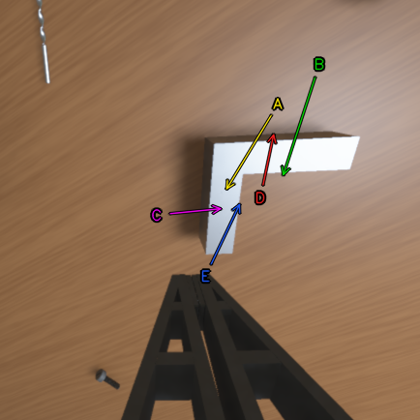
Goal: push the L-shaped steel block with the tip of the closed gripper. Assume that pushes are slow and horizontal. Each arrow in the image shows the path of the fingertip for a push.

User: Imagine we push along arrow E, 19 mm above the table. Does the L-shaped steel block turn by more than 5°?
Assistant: No

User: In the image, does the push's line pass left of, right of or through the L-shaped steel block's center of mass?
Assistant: Through it
